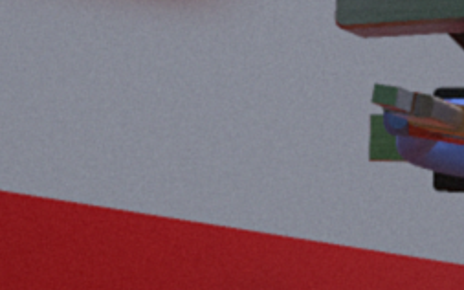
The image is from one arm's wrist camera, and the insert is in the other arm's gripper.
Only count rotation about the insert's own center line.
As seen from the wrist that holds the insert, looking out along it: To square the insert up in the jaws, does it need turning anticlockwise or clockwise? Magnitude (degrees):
Clockwise, 10°
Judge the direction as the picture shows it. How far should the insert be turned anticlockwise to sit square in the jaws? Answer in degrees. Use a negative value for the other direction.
10
